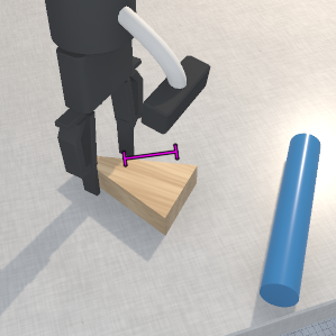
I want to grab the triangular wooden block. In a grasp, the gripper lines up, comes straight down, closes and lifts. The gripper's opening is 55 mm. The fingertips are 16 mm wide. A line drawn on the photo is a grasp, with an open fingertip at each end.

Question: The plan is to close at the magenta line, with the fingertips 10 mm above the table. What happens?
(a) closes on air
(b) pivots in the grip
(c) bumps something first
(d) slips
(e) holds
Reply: a
